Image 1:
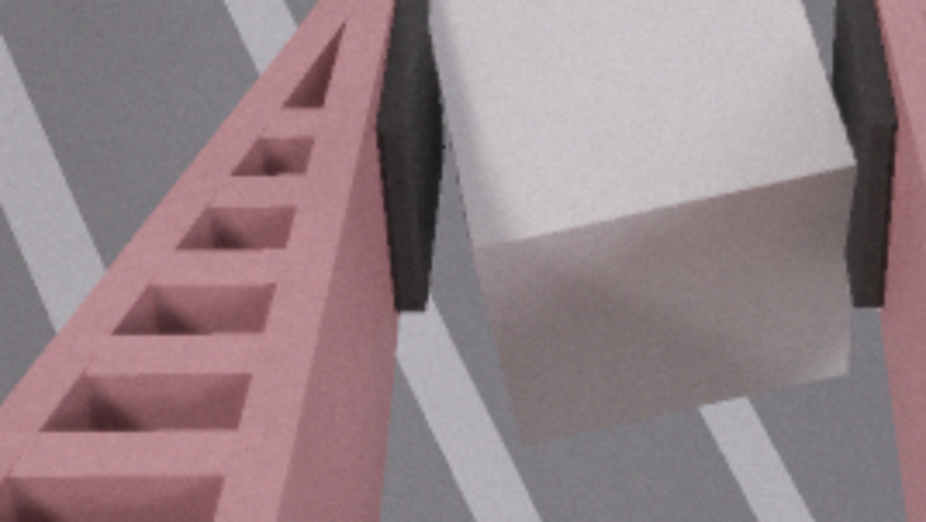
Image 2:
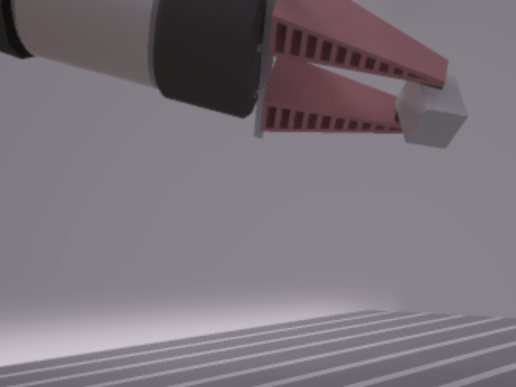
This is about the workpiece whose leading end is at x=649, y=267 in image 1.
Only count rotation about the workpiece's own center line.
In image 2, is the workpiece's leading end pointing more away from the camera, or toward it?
Toward
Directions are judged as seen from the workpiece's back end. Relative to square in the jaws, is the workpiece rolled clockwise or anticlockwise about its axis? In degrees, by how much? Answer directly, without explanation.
Anticlockwise, 12 deg
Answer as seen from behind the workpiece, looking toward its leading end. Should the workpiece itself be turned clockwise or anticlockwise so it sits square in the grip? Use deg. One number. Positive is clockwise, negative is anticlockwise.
+12
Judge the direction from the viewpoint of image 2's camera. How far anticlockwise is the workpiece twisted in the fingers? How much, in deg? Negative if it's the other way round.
-12
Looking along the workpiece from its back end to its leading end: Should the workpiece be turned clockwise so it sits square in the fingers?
Yes
